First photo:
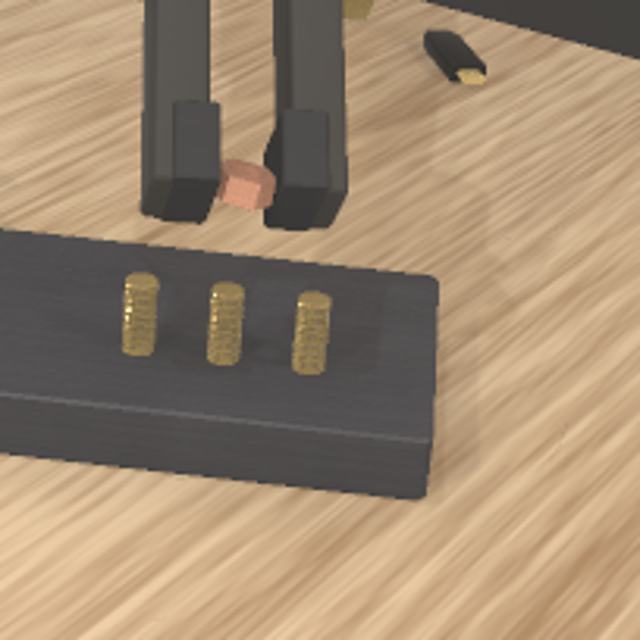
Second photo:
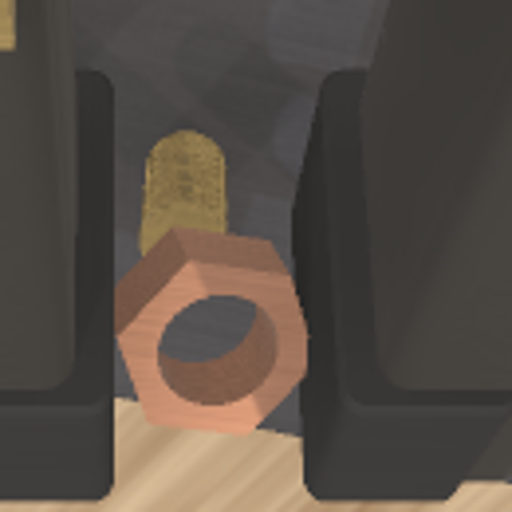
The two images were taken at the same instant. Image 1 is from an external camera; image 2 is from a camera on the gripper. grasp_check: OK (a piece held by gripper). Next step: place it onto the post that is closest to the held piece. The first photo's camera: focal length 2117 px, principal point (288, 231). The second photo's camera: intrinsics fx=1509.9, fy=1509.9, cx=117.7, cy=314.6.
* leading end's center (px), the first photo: (239, 198)
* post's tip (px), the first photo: (228, 289)
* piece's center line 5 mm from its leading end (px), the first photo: (245, 178)
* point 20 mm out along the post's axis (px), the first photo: (234, 211)
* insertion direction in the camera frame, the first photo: [-0.08, 0.90, 0.42]
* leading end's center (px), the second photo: (199, 310)
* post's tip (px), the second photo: (182, 243)
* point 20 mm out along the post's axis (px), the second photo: (177, 351)
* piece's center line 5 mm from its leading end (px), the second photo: (213, 339)
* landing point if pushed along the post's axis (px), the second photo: (202, 198)
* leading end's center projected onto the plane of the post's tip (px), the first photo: (233, 280)

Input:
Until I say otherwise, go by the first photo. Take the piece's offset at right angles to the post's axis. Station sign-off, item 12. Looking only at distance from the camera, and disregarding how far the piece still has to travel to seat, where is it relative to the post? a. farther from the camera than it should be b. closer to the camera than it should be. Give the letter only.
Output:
a

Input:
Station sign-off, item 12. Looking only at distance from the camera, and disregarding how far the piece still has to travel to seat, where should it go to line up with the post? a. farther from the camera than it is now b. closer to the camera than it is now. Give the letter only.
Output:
b

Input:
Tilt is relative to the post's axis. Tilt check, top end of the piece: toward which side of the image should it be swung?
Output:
Left

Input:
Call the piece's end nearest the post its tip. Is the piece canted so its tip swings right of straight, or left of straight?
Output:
Left
